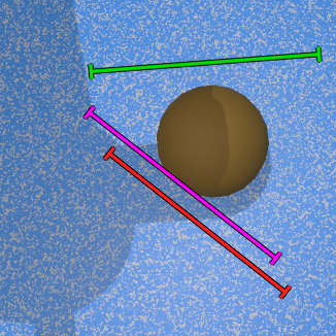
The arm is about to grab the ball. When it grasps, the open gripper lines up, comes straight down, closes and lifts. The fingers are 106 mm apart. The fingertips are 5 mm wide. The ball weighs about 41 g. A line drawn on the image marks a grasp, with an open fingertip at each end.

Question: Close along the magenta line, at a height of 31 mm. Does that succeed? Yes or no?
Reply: No
